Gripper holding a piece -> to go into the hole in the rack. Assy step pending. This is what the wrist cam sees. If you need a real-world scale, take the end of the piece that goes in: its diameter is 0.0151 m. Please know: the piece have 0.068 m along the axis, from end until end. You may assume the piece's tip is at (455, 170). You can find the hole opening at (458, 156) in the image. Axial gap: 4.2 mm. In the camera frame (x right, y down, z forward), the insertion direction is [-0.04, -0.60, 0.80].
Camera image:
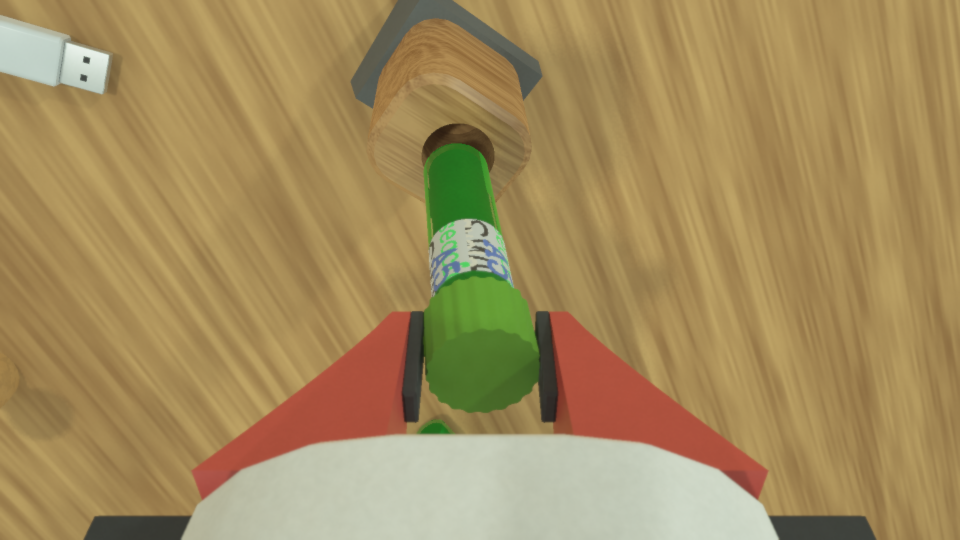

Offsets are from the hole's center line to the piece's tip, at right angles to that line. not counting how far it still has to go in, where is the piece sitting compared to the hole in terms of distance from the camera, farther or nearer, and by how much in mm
farther, 1.3 mm
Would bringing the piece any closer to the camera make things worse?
No
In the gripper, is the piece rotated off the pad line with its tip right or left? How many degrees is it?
left, 5.4°
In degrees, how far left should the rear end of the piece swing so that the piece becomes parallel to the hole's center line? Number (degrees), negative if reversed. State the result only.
+3.2
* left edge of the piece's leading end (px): (426, 172)
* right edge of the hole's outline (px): (494, 156)
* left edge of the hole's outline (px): (421, 157)
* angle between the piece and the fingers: 5.4°
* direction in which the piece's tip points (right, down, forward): [-0.09, -0.59, 0.80]
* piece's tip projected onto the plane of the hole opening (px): (455, 161)
